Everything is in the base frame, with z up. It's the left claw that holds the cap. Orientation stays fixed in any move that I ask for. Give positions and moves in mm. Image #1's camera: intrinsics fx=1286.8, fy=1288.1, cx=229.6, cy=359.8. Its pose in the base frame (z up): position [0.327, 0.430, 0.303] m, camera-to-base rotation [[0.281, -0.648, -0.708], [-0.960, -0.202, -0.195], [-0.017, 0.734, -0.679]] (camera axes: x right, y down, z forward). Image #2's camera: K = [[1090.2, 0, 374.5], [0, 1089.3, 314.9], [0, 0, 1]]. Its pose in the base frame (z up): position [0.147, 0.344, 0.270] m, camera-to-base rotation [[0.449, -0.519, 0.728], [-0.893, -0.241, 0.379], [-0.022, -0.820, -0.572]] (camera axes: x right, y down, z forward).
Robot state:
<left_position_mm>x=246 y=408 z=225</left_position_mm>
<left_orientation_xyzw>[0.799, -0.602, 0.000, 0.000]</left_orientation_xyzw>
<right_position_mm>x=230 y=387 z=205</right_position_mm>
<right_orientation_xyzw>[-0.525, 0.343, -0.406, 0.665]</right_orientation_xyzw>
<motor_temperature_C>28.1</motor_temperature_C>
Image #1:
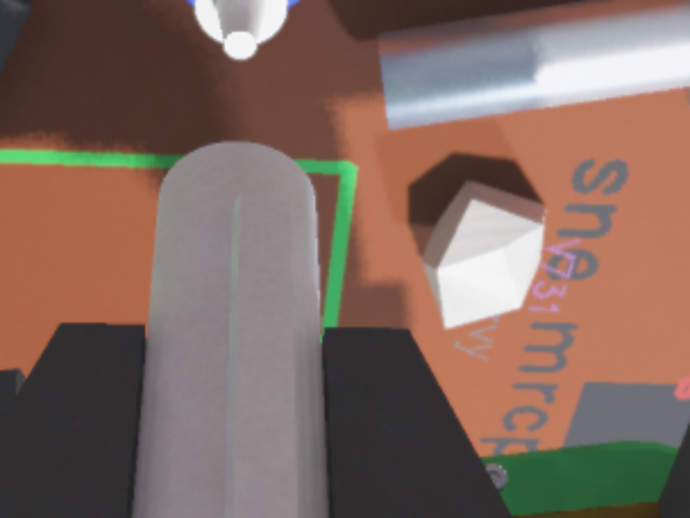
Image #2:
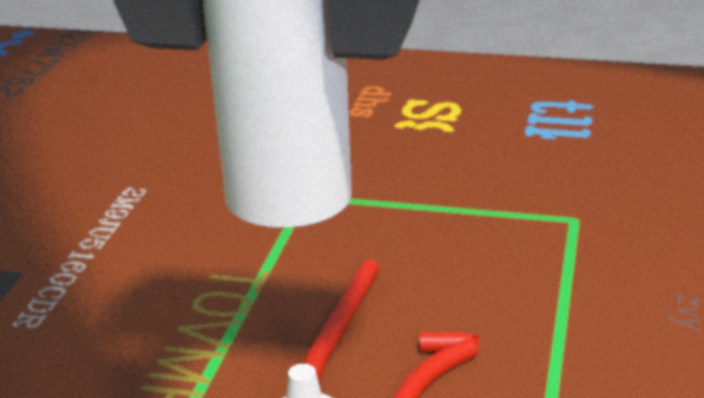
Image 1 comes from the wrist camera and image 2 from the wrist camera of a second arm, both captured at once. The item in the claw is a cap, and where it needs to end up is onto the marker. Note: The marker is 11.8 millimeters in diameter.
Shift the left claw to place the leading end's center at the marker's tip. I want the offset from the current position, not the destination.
x=0 y=0 z=-27
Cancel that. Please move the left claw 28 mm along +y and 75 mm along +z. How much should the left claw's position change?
x=0 y=28 z=75
